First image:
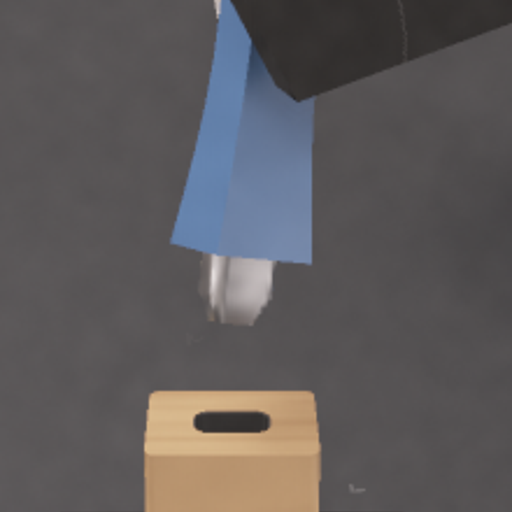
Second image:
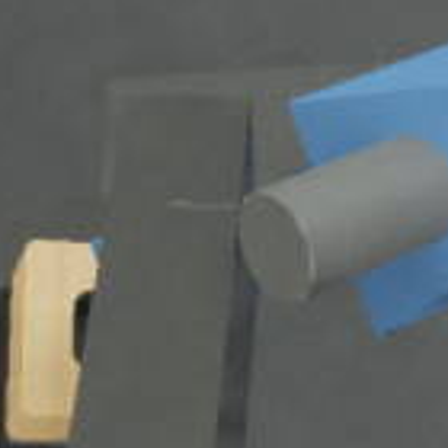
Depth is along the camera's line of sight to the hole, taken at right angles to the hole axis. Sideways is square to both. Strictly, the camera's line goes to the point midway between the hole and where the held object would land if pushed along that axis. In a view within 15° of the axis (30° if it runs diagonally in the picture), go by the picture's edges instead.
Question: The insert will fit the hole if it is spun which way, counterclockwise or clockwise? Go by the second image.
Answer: clockwise
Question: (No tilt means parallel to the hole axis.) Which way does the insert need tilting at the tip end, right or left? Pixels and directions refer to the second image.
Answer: Right
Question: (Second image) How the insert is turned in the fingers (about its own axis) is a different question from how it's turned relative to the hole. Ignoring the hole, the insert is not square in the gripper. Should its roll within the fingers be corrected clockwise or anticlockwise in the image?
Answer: Clockwise
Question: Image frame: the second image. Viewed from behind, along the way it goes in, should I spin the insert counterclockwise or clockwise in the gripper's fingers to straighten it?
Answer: clockwise
